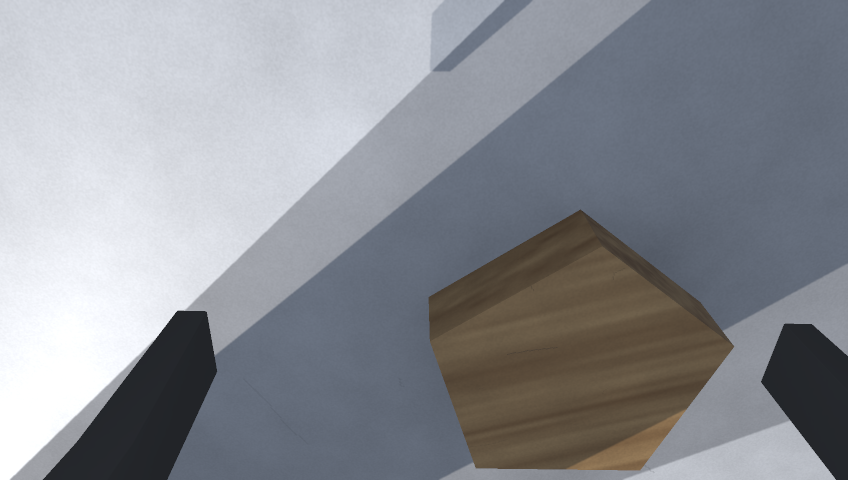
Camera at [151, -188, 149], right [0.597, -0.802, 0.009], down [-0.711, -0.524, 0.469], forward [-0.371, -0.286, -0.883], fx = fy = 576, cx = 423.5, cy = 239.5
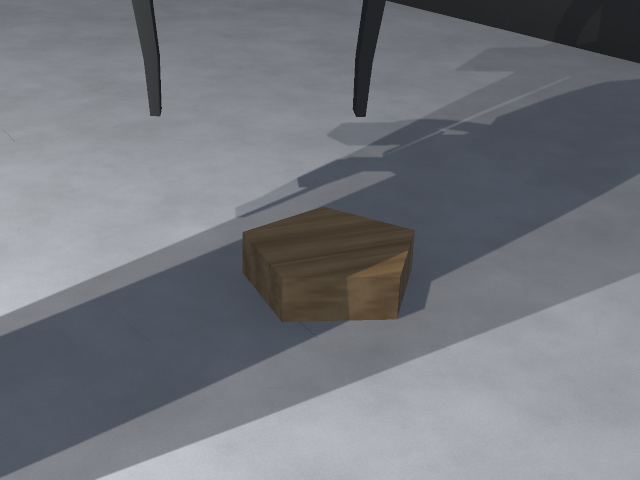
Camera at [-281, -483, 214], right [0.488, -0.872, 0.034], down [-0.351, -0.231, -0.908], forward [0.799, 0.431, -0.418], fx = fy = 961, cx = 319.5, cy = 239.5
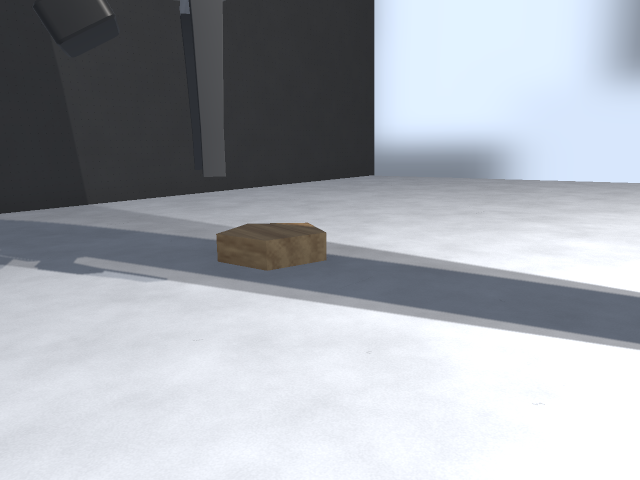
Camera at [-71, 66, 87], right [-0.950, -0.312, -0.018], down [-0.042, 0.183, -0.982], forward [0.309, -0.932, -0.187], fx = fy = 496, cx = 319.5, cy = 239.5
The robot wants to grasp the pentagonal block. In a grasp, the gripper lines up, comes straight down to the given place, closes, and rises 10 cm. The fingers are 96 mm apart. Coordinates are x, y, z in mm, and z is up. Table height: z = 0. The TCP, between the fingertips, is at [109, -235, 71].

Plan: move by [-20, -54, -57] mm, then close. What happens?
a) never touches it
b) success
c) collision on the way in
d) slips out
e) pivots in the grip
b

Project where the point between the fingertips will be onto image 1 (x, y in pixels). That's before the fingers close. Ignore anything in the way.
[567, 354]

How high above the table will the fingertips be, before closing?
13 mm

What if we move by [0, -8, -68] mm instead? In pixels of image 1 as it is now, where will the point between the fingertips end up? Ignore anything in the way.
[488, 206]

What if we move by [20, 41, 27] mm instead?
[334, 196]

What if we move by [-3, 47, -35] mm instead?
[287, 137]

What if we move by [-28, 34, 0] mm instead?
[237, 360]

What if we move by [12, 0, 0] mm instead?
[540, 303]

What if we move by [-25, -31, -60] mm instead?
[497, 322]

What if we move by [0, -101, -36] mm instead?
[759, 437]
